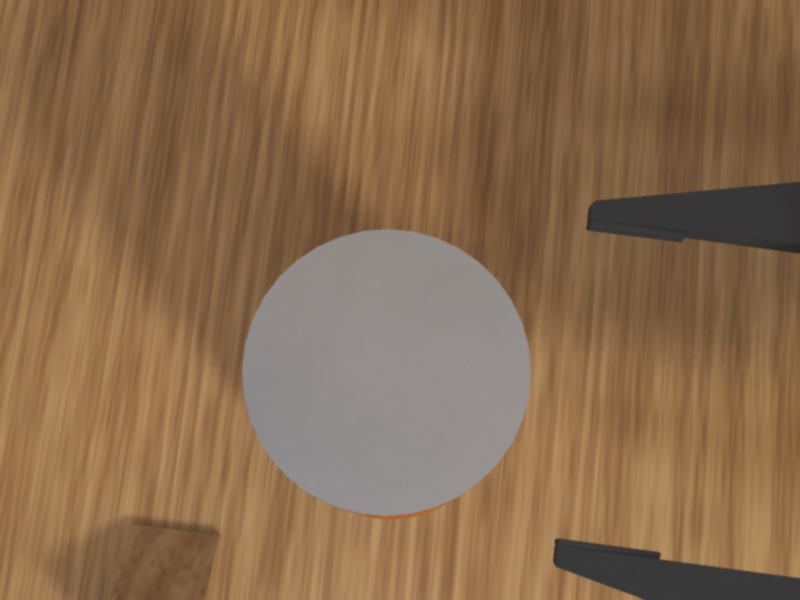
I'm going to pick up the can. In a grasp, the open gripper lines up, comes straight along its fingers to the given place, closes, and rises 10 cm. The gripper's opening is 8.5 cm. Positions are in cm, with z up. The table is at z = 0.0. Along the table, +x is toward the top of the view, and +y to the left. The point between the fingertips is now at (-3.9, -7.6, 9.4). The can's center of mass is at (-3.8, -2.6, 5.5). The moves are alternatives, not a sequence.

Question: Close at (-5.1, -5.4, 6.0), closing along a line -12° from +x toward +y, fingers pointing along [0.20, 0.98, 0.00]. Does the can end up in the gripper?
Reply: No

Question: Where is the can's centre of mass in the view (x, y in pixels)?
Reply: (389, 394)

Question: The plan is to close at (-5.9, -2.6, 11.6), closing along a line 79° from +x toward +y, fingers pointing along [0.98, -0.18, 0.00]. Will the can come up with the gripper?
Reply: No
